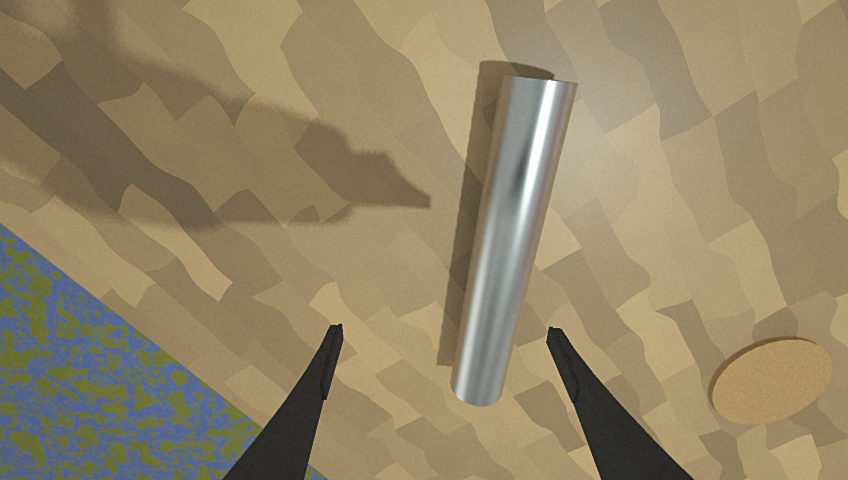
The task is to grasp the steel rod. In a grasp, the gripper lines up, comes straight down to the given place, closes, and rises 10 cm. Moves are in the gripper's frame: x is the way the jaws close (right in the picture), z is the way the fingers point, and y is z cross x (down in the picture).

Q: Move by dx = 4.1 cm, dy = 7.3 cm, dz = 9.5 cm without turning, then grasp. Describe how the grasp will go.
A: It swings in the fingers, since they grip too far from its center of mass.
